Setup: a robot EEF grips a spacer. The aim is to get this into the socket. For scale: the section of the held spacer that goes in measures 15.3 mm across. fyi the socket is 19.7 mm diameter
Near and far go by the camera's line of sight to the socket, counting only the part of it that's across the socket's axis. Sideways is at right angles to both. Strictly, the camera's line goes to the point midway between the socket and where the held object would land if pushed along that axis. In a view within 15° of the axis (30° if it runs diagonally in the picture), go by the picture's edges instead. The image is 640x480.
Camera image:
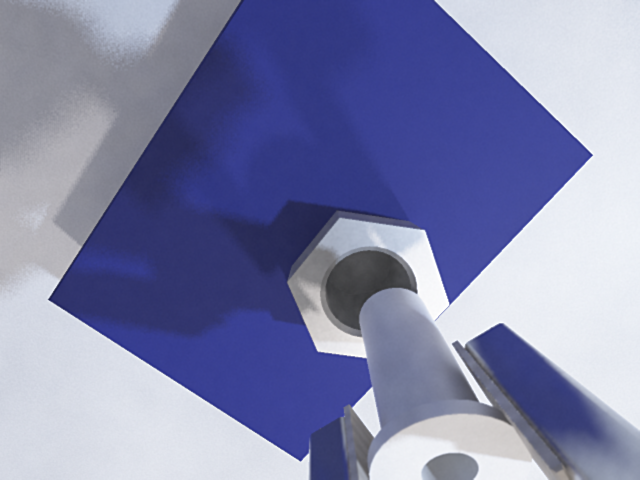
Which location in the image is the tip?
[393, 317]

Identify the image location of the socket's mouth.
[368, 293]

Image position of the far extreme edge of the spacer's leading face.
[404, 342]

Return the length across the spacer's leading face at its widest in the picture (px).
68 px

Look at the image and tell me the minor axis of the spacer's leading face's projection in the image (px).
56 px

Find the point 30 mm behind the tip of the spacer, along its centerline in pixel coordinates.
[440, 447]

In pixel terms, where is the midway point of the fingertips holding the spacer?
[418, 401]

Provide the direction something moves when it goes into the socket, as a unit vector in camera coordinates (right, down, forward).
[0.00, -0.23, 0.97]

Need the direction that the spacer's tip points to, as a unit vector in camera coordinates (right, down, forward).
[-0.01, -0.37, 0.93]

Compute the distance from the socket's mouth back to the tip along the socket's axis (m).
0.001 m

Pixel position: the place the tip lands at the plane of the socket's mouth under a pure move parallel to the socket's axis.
[391, 314]

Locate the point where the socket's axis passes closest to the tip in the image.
[369, 295]

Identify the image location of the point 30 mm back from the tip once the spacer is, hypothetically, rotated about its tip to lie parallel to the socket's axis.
[443, 421]

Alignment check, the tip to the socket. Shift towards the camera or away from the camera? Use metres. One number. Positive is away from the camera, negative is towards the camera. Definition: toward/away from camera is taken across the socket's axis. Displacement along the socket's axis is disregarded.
-0.007

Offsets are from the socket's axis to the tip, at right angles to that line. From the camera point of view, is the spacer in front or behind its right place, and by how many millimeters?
Behind, 7 mm

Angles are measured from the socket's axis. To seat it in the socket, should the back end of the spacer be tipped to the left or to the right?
right

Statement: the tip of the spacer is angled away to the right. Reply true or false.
true

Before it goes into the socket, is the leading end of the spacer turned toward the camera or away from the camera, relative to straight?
toward

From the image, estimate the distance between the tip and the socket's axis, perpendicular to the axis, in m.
0.008 m
